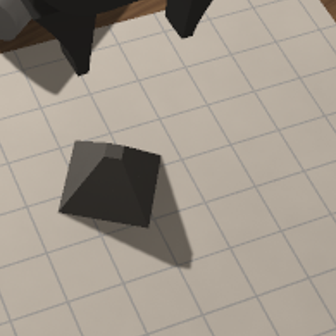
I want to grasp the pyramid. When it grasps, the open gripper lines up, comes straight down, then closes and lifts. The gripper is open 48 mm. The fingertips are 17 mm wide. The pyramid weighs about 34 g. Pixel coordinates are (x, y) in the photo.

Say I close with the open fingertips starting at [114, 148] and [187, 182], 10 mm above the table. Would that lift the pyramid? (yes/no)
no
